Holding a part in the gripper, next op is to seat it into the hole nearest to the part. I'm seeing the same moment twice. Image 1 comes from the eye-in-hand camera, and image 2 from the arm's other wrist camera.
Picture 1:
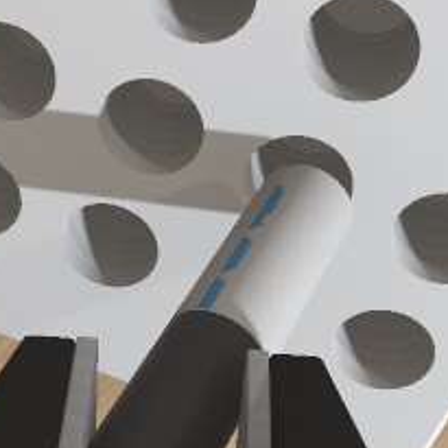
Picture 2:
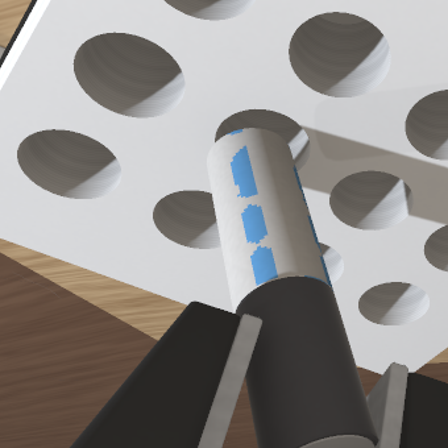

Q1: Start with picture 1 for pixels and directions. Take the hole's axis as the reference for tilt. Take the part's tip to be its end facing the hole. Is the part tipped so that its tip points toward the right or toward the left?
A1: Its tip points toward the right.
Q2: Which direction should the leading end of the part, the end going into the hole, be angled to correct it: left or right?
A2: left
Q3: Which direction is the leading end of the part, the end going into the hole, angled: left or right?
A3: right
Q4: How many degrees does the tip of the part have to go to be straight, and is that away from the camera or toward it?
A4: 7°, away from the camera
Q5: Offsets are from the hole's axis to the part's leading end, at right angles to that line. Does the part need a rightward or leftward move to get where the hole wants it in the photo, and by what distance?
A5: Leftward, 1.5 mm
